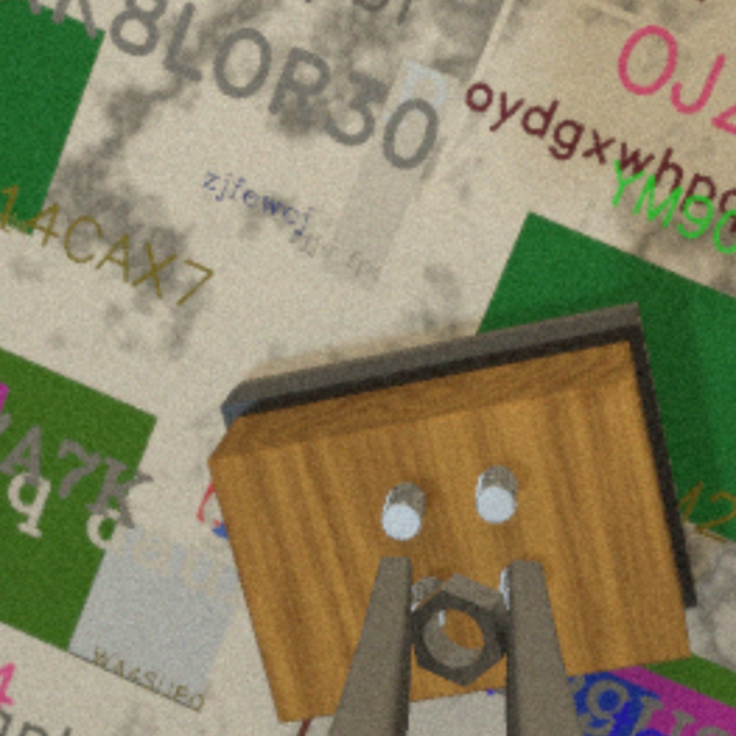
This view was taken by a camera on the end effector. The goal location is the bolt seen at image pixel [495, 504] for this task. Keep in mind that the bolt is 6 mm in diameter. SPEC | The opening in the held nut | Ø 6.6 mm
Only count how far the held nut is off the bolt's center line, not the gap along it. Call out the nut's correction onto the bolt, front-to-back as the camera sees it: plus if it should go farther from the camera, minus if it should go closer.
+9 mm
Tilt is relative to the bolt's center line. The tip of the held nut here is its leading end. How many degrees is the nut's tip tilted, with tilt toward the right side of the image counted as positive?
13.8°
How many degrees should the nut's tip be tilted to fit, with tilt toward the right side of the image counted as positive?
-13.8°
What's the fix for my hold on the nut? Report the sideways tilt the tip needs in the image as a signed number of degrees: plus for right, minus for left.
-13.8°
